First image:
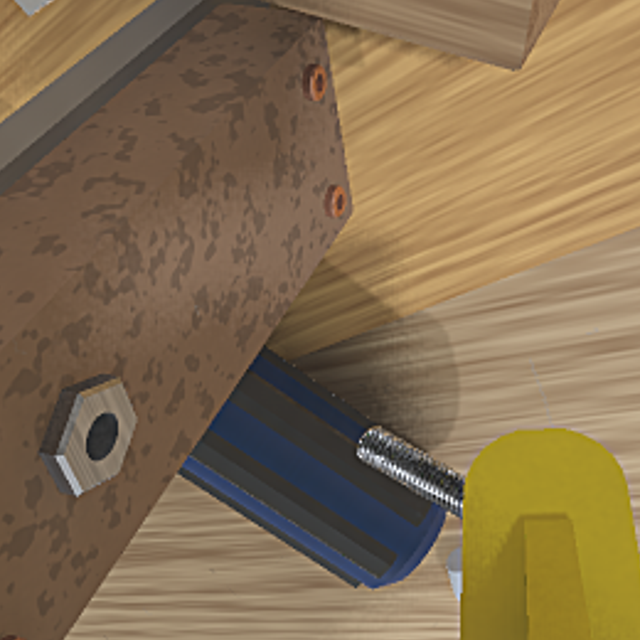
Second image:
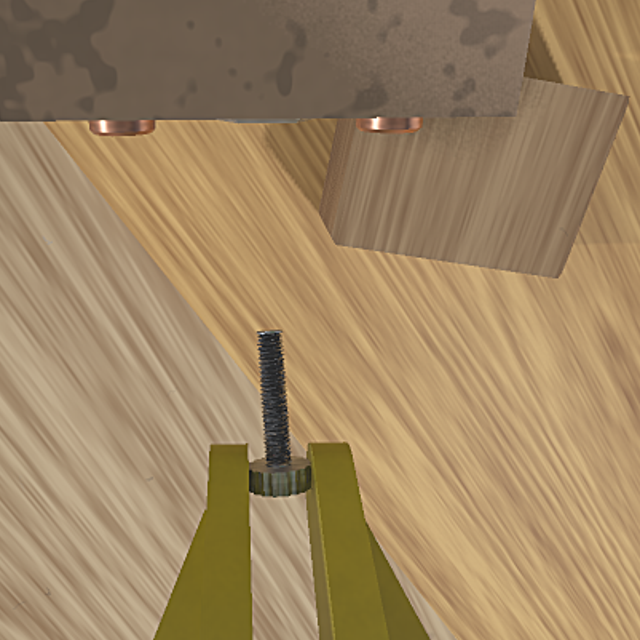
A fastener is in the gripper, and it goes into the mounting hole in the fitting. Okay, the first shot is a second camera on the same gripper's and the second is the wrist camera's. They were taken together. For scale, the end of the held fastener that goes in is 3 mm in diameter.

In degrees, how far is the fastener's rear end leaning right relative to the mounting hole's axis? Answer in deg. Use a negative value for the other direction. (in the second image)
4
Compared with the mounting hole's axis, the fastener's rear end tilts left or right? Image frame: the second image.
right
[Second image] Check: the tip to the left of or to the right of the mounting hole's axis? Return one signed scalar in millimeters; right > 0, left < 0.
1
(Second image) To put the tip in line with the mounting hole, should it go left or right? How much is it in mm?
left, 1 mm
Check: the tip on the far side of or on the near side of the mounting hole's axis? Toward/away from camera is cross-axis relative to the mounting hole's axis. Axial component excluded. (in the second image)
far side
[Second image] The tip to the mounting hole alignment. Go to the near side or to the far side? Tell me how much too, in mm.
near side, 5 mm
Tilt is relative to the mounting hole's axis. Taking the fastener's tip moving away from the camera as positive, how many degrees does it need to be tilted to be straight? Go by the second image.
-21°
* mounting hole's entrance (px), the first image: (102,436)
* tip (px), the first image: (369,442)
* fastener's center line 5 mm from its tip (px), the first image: (415,469)
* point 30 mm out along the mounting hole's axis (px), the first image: (444,517)
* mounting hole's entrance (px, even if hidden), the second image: (265,118)
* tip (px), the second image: (269,330)
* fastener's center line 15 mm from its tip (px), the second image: (278,466)
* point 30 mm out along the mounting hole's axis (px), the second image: (264,417)
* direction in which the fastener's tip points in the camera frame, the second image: [-0.07, -0.99, -0.07]
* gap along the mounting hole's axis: 22 mm
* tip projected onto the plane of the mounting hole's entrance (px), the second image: (271,113)
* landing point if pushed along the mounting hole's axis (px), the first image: (131,390)
